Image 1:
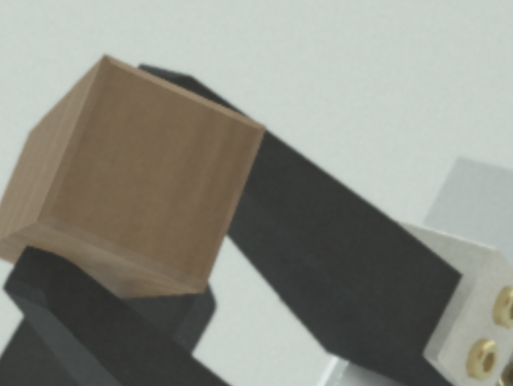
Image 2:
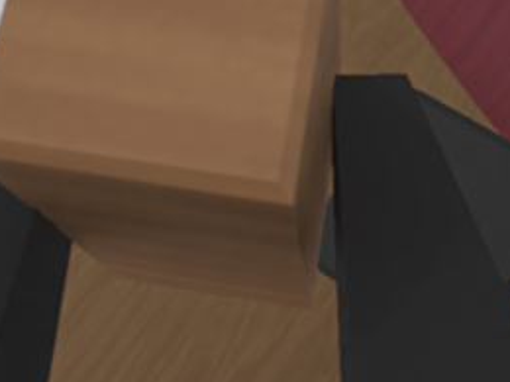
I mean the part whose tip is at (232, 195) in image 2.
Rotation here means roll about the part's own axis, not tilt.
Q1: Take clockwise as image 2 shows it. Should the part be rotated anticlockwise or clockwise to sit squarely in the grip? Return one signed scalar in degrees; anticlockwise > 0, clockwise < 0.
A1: +10

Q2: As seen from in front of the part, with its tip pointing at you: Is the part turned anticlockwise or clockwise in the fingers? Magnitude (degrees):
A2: 10° anticlockwise
